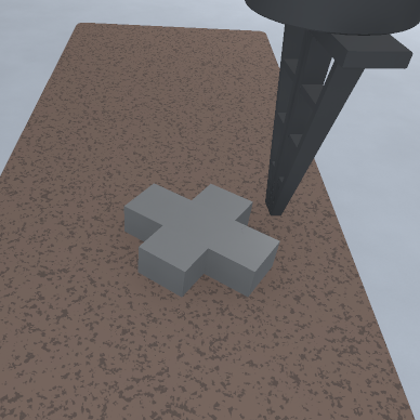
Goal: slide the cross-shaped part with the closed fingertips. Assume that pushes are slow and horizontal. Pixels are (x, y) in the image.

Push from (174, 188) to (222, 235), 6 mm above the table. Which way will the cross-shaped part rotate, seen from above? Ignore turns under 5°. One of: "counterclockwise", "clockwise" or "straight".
clockwise
